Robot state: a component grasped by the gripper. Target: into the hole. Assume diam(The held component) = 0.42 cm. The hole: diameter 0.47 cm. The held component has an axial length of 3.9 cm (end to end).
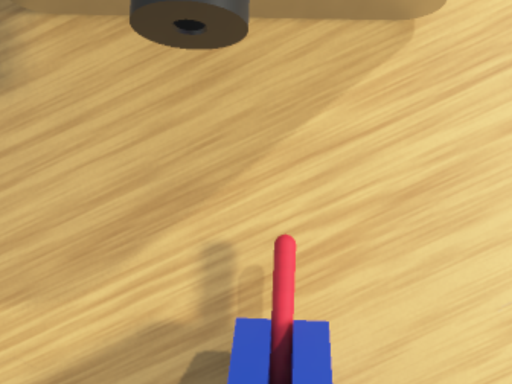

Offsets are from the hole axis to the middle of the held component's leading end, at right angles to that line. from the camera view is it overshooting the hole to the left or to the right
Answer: to the right
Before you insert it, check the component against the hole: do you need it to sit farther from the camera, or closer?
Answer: Closer
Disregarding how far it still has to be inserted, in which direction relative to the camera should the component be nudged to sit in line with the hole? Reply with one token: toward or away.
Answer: toward
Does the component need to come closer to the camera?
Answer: Yes.
